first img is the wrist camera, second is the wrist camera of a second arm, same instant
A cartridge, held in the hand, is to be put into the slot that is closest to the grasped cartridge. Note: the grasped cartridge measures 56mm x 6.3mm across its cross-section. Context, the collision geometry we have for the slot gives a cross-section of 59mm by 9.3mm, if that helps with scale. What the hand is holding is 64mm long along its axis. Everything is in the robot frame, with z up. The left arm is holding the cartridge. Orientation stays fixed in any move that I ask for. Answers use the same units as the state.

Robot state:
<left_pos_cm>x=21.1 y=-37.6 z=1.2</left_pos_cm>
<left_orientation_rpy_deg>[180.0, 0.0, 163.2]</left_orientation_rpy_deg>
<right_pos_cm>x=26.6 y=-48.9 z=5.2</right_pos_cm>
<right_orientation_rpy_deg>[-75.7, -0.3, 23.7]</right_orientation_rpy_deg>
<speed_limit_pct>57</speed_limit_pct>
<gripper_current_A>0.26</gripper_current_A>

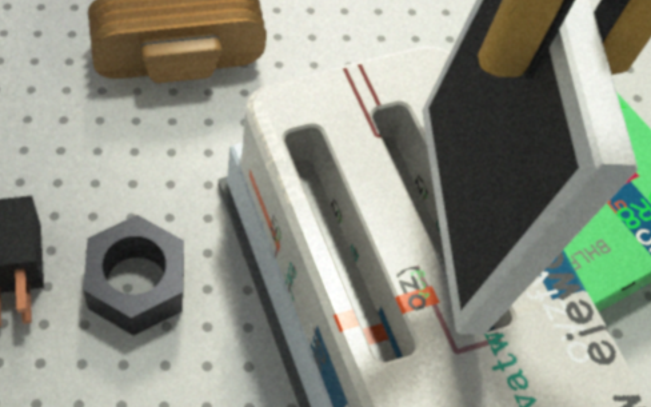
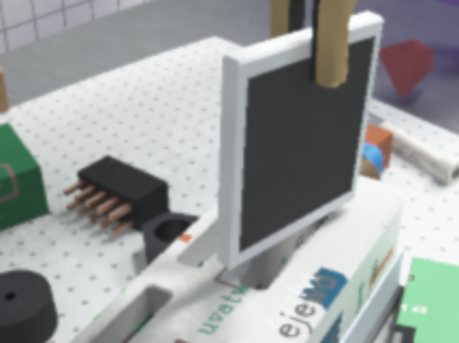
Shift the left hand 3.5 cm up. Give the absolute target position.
x=21.1 y=-37.6 z=4.7

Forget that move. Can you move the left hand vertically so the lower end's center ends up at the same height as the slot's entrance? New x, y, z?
x=21.1 y=-37.6 z=0.7
